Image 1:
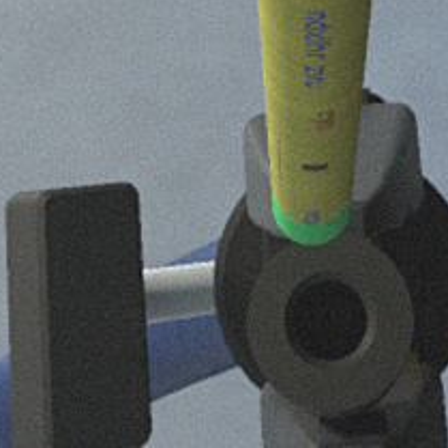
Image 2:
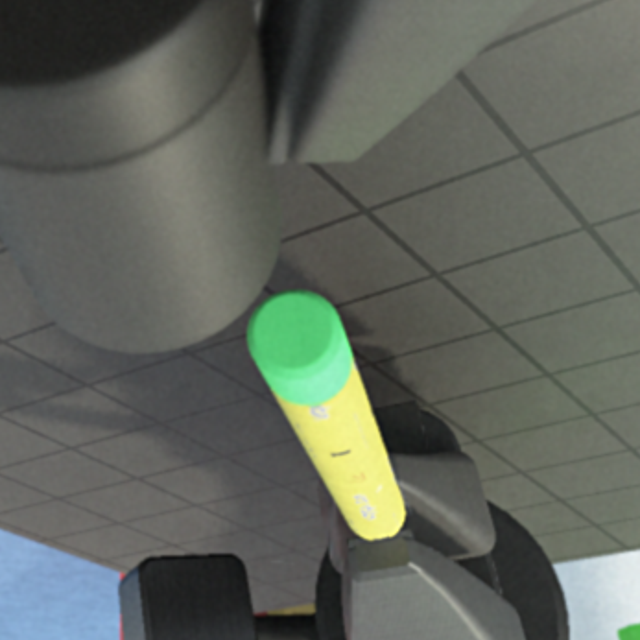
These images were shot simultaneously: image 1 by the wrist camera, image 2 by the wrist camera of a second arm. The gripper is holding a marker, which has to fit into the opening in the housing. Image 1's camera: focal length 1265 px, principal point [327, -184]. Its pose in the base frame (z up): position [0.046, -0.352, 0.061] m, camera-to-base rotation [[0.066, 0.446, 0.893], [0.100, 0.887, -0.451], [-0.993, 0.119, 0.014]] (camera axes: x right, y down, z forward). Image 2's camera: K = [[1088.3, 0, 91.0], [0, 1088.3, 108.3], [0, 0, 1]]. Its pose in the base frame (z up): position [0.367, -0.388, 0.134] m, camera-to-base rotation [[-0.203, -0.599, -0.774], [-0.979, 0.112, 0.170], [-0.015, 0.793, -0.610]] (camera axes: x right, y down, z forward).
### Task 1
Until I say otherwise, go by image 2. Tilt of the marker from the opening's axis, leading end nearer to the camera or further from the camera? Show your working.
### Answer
Leading end at [292, 331]
50 mm back along its center line: [341, 438]
If it were straight, that would be at [310, 456]
The difference has a component of 10.6 px further from the camera
At about 6.33 px/mm, that's 10.6 / 6.33 = 1.7 mm
Its rear end leans asin(1.7 / 50) = 2° that way, so its leading end points nearer to the camera
Answer: Nearer
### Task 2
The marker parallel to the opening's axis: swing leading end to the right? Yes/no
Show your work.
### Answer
Leading end at [292, 331]
50 mm back along its center line: [341, 438]
If it were straight, that would be at [310, 456]
The difference has a component of 35.4 px to the right
At about 6.3 px/mm, that's 35.4 / 6.3 = 5.6 mm
Its rear end leans asin(5.6 / 50) = 6° that way, so its leading end points to the left
Answer: Yes
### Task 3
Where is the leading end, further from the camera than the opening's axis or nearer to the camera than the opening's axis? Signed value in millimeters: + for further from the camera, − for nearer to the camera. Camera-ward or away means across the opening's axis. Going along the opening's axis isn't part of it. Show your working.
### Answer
Leading end at [292, 331], opening at [148, 228]
Gap along the axis ≈ 27.7 mm
Pushed straight in, it lands at [277, 222]
Its miss has a component of 23.0 px nearer to the camera
Scale that way ≈ 8.44 px/mm
Offset = 23.0 / 8.44 = 2.7 mm
Answer: -2.7
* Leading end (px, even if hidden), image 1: [312, 206]
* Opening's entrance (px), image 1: [330, 319]
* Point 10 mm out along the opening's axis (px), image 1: [328, 313]
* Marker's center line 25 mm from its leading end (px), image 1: [312, 152]
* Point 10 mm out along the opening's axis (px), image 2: [162, 270]
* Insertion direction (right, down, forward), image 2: [-0.20, -0.57, -0.80]
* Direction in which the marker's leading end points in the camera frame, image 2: [-0.31, -0.51, -0.80]
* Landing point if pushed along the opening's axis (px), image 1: [317, 235]
